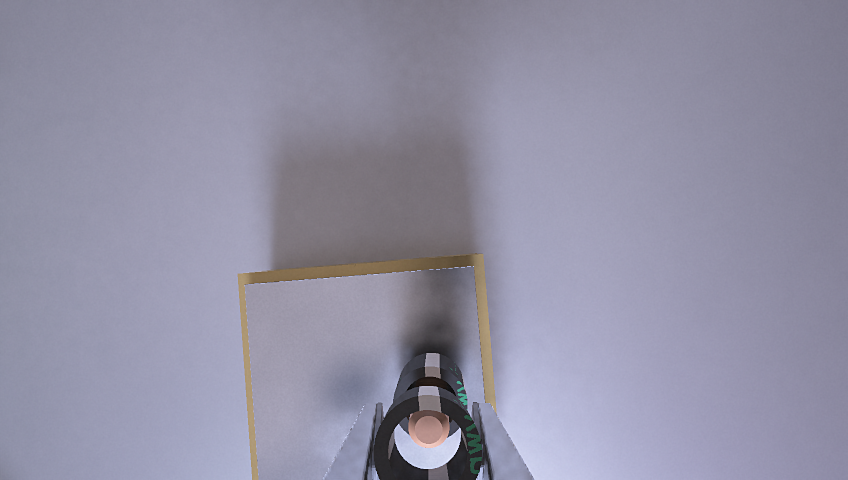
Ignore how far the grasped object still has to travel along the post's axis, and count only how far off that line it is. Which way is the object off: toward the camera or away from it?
Toward the camera, 1 mm.
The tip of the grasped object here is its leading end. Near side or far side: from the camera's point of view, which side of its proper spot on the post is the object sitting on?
Near side
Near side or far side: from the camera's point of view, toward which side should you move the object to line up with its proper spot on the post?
Far side
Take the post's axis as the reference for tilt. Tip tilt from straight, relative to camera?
10° away from the camera.
